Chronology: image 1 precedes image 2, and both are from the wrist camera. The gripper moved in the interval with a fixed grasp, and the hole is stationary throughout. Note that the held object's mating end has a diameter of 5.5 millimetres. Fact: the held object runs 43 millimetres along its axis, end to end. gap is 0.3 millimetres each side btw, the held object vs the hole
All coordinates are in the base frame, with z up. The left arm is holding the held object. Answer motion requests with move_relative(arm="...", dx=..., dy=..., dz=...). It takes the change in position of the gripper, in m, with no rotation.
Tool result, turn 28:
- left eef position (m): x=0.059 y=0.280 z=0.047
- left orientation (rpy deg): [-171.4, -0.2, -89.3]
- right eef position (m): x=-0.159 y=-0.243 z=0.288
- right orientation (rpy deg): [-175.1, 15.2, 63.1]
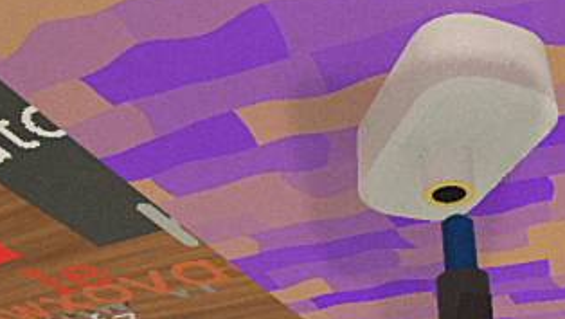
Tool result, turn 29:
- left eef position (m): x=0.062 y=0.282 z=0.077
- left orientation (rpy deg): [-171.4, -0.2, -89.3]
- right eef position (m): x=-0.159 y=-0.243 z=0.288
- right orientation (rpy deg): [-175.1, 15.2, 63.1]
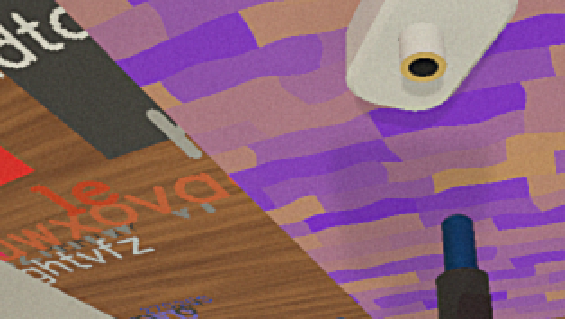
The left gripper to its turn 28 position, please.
move_relative(arm="left", dx=-0.003, dy=-0.002, dz=-0.030)

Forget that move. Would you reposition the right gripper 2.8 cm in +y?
move_relative(arm="right", dx=0.000, dy=0.028, dz=0.000)
